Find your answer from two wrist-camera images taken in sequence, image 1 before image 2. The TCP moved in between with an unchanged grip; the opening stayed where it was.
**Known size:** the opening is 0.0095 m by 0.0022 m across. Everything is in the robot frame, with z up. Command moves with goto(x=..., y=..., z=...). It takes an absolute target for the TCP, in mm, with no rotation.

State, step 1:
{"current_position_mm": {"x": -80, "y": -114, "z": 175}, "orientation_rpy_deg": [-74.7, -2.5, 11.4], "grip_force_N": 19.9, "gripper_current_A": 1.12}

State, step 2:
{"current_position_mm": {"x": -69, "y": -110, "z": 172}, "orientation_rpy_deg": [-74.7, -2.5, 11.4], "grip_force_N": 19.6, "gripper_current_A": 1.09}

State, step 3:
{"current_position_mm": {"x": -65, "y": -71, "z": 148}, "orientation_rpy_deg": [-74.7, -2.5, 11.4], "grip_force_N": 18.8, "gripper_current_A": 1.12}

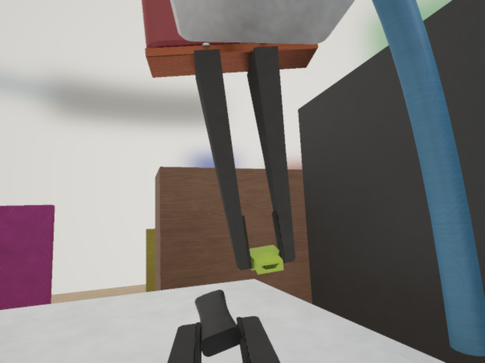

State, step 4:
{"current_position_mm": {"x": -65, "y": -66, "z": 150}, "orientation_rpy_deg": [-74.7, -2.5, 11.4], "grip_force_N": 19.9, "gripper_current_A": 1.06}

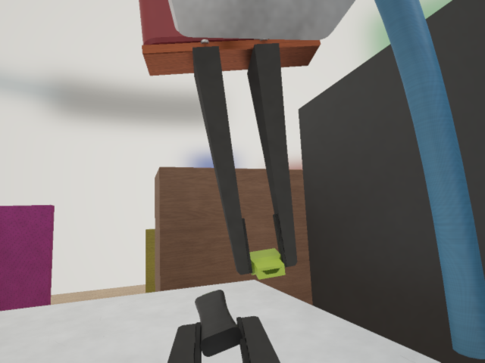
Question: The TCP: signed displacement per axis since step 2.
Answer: {"x": 4, "y": 44, "z": -22}

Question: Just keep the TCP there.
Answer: goto(x=-65, y=-66, z=150)
